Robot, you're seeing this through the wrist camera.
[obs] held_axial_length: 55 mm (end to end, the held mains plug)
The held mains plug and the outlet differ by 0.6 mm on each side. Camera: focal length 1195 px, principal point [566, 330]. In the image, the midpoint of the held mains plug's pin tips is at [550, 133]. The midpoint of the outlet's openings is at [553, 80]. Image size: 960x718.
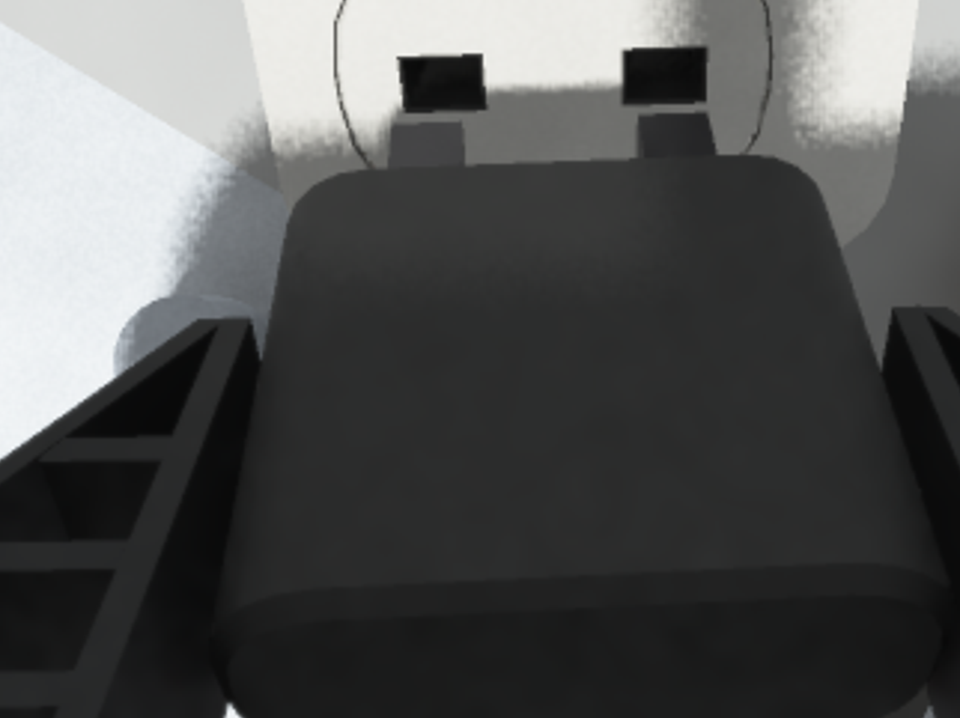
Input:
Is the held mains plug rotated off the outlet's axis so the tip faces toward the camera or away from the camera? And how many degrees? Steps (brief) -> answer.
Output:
Tip at [550, 133]
50 mm back along its center line: [582, 608]
If it were straight, that would be at [545, 533]
The difference has a component of 81.0 px away from the camera
At about 11.6 px/mm, that's 81.0 / 11.6 = 7.0 mm
Its rear end leans asin(7.0 / 50) = 8° that way, so its tip points toward the camera
Answer: toward, 8°

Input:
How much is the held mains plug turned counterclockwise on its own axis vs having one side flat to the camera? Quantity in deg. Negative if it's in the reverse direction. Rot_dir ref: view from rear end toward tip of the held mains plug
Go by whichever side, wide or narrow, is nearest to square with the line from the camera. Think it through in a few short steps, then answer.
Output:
Across its tip, its midline runs from [394, 139] to [705, 127]
Square to the camera, that would run from [395, 143] to [705, 122]
So it's rolled about 2° clockwise
Answer: -2

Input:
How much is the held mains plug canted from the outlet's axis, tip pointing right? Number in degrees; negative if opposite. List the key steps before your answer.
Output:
Tip at [550, 133]
50 mm back along its center line: [582, 608]
If it were straight, that would be at [545, 533]
The difference has a component of 38.4 px right
At about 16.91 px/mm, that's 38.4 / 16.91 = 2.3 mm
Its rear end leans asin(2.3 / 50) = 3° that way, so its tip points left
Answer: -3
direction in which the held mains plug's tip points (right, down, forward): [-0.05, -0.70, 0.71]
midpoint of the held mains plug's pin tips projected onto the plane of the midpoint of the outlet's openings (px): [550, 77]
